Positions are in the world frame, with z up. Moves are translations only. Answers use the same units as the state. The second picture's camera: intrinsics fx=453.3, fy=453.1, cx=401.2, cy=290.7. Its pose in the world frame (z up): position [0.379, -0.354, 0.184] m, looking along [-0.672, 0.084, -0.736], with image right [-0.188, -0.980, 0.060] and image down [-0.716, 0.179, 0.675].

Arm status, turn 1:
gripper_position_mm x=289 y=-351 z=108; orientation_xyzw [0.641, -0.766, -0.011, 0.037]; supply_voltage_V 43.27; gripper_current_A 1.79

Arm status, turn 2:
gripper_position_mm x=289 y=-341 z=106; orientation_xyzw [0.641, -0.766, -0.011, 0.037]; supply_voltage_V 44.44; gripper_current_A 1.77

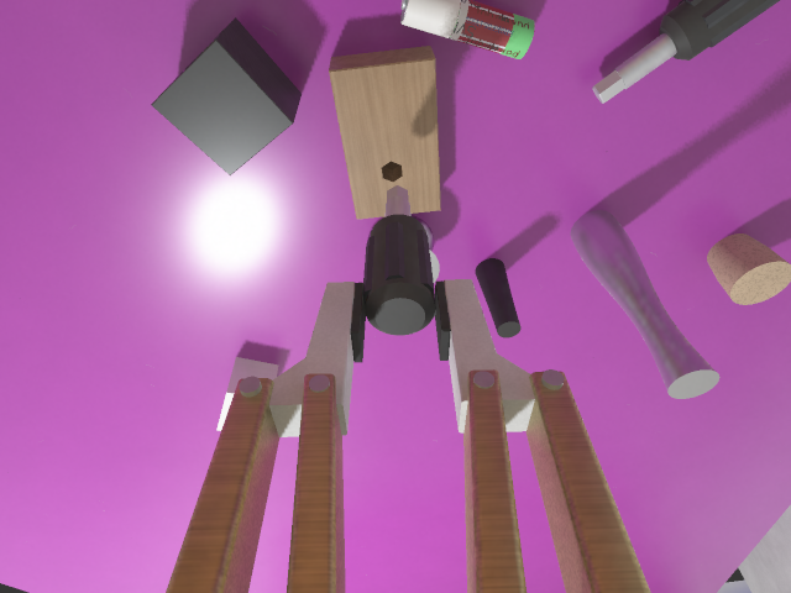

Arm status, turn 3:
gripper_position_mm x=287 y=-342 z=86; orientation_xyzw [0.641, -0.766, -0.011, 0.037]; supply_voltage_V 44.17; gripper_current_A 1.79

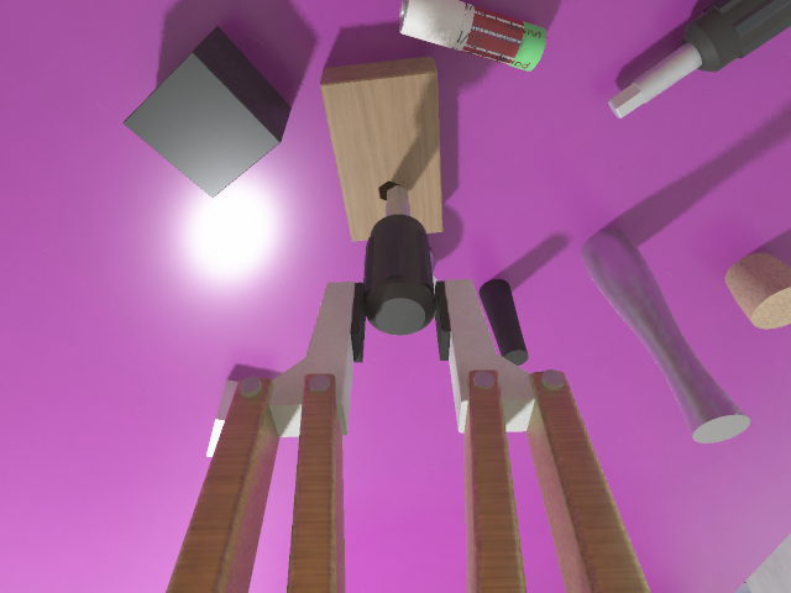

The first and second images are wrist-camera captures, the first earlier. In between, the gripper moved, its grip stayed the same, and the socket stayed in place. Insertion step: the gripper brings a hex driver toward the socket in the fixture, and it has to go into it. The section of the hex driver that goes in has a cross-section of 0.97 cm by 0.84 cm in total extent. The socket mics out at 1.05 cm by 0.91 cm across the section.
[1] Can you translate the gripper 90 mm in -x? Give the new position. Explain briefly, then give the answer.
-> Now at x=287 y=-342 z=86
Move by x=-90 y=0 z=0
x: 287 - 90 = 197
y: -342 + 0 = -342
z: 86 + 0 = 86
Answer: x=197 y=-342 z=86
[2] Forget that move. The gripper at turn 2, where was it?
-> x=289 y=-341 z=106
